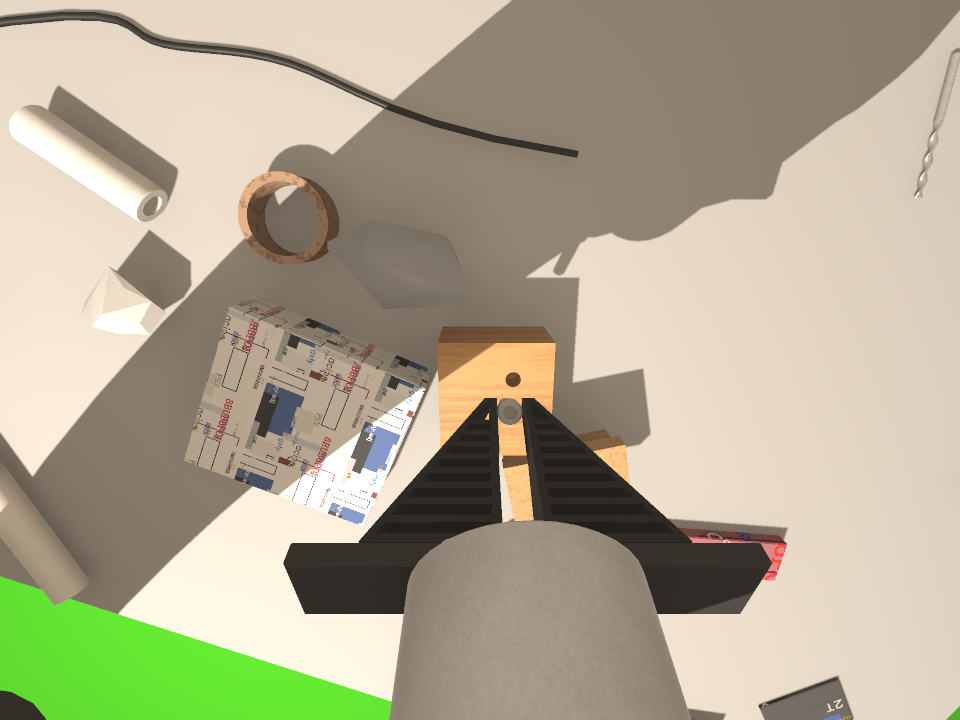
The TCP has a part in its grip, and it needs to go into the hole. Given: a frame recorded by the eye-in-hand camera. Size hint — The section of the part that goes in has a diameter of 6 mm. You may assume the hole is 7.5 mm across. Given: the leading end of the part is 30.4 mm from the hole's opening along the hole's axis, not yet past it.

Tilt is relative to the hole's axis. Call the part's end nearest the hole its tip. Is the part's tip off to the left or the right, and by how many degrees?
The left, 4°

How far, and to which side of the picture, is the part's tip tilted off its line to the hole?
4° to the left

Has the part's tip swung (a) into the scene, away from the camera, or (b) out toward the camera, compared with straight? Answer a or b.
a

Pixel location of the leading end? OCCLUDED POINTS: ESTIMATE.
(505, 404)

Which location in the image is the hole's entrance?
(513, 379)

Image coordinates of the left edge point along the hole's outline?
(505, 381)

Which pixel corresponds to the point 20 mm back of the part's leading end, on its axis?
(509, 411)

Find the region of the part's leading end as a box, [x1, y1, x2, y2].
[498, 397, 512, 411]

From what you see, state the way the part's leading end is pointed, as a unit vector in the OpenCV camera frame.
[-0.02, -0.02, 1.00]

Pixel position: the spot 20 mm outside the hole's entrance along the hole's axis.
(517, 394)

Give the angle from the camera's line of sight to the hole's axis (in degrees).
19°

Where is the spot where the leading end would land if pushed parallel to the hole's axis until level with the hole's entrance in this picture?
(500, 381)
